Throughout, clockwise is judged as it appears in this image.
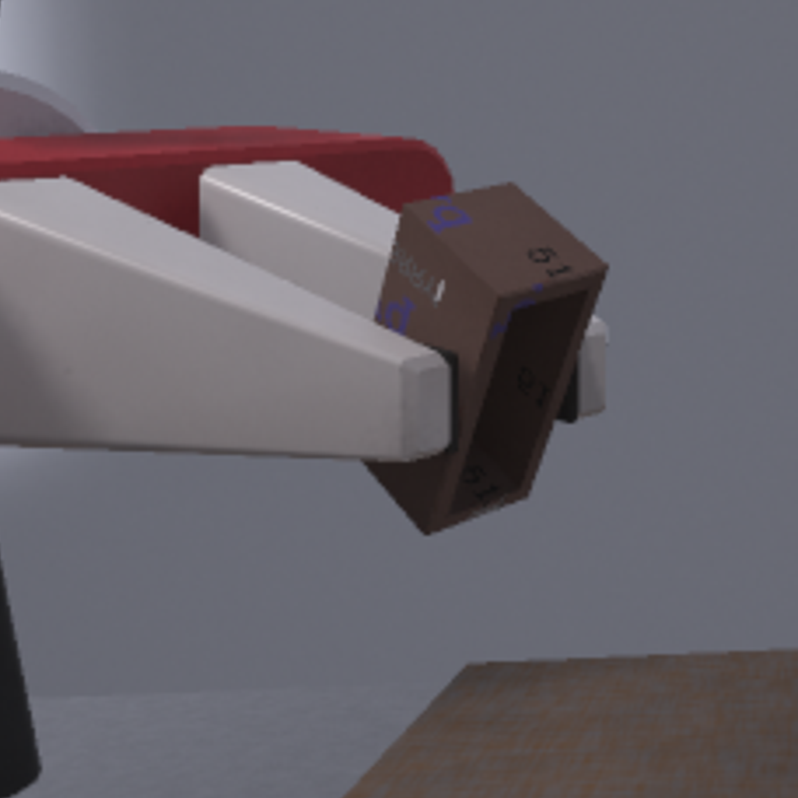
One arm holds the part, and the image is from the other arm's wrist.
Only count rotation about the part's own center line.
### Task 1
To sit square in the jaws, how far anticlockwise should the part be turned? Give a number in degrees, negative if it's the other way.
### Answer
-6
